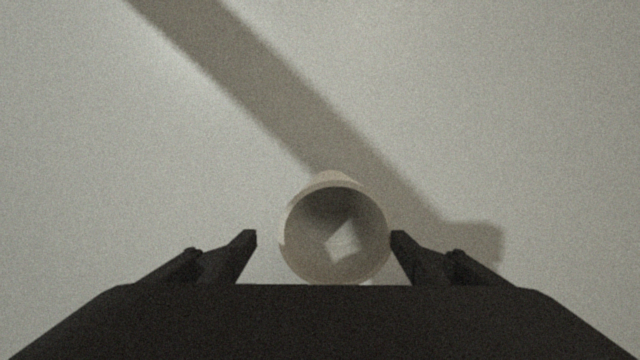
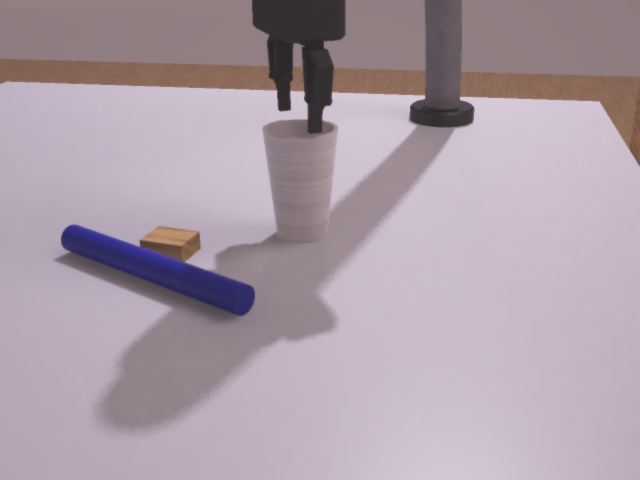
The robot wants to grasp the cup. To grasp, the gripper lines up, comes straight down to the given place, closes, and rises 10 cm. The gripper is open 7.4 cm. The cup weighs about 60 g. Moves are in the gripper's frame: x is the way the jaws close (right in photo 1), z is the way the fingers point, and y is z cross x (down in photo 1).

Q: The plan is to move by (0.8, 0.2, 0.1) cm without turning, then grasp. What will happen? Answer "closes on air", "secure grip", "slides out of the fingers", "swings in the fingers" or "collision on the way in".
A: closes on air

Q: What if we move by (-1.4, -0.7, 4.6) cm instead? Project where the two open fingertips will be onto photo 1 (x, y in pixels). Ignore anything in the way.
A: (254, 202) and (354, 203)

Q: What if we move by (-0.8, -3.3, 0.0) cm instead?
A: (237, 180) and (377, 181)

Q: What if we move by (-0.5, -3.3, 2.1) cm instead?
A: (255, 172) and (375, 173)

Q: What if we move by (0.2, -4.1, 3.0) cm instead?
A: (270, 159) and (384, 159)
